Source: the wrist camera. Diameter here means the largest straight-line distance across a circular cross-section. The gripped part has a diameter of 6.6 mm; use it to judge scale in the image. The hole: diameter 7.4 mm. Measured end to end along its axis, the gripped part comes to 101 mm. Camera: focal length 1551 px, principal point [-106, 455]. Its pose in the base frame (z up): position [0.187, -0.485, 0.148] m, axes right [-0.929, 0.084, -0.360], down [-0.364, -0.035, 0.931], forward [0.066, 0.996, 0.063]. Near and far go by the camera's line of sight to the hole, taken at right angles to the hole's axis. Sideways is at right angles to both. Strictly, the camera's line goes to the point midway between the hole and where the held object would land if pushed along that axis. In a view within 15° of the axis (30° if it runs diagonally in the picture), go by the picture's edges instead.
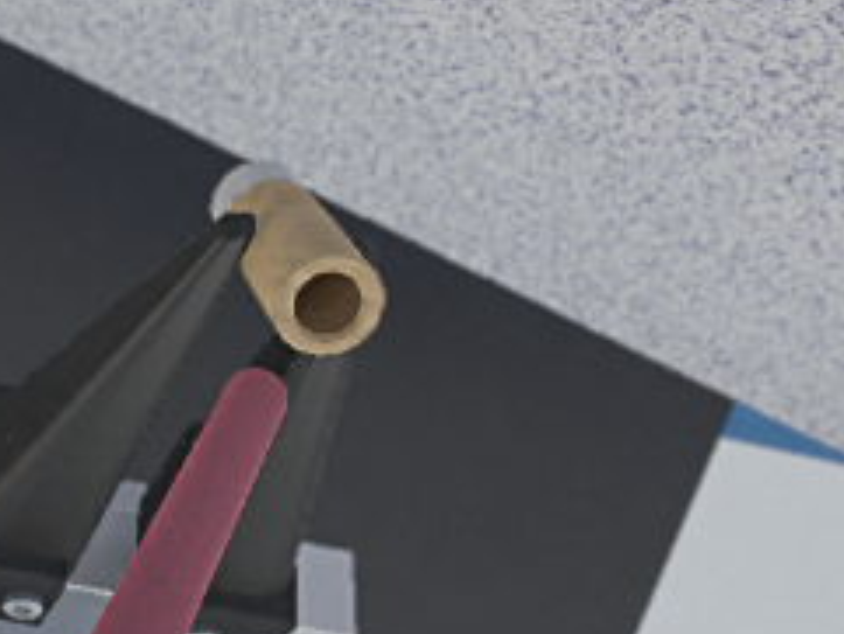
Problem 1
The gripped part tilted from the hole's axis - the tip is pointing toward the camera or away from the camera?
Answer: Away
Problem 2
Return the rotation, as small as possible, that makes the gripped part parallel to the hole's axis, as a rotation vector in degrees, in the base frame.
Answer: [5, -9, -19]
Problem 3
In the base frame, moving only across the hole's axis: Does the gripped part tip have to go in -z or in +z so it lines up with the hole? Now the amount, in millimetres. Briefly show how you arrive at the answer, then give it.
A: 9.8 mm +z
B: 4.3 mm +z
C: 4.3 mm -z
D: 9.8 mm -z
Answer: Move right ≈ 11.4 mm, along [-0.60, -0.16, -0.78]
Move away from the camera ≈ -1.7 mm, along [-0.77, 0.38, 0.52]
z: 11.4 × -0.78 + -1.7 × 0.52 = -9.8 mm
Final answer: D
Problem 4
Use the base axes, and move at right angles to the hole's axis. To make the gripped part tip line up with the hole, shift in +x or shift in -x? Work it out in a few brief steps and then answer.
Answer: Move right ≈ 11.4 mm, along [-0.60, -0.16, -0.78]
Move away from the camera ≈ -1.7 mm, along [-0.77, 0.38, 0.52]
x: 11.4 × -0.6 + -1.7 × -0.77 = -5.5 mm
Final answer: -x
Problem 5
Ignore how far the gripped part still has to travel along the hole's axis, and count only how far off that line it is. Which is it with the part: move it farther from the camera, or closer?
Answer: Move it closer to the camera, 1.7 mm.
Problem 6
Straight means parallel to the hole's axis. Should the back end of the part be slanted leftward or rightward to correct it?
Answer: It should be slanted rightward.
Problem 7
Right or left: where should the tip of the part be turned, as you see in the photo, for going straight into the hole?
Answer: left
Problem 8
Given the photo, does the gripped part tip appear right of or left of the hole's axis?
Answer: Left
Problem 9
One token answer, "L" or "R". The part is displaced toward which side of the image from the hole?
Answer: L
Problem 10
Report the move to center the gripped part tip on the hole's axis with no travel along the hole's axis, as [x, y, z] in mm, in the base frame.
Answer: [-5.6, -2.4, -9.8]
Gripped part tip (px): [256, 397]
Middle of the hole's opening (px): [329, 305]
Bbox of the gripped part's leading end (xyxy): [225, 368, 287, 426]
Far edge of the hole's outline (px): [344, 331]
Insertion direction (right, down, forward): [0.00, -0.44, 0.90]
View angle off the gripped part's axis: 23°
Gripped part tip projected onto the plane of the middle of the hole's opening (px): [243, 371]
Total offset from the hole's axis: 11.5 mm
